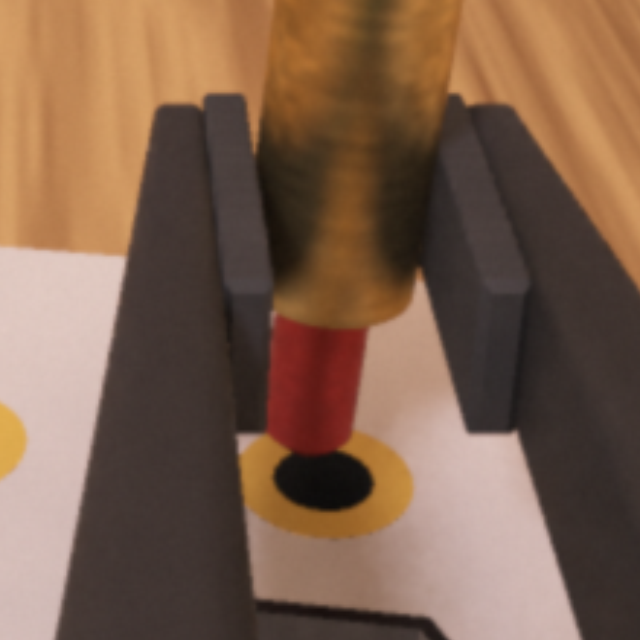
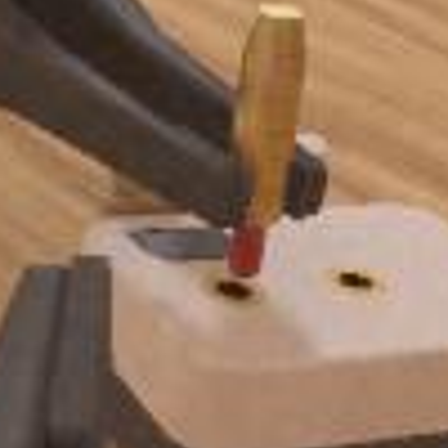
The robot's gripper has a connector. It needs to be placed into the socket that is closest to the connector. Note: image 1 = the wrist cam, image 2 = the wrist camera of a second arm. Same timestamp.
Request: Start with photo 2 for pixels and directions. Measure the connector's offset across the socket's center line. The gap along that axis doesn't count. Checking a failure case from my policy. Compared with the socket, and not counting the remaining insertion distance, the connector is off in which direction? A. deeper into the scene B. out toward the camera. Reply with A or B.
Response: A

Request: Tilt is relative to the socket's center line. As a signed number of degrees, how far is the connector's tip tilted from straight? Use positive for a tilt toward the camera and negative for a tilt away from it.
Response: -3°

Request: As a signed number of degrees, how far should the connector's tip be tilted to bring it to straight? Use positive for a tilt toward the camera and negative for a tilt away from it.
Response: +3°

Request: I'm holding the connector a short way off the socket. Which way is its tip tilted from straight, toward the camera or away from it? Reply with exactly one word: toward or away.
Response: away

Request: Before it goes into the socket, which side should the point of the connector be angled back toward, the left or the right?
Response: It should be angled back toward the left.

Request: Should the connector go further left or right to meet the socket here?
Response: left

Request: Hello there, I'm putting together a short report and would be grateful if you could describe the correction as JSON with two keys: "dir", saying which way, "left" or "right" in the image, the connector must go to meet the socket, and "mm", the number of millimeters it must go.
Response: {"dir": "left", "mm": 1}

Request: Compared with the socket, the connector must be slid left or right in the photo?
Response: Left
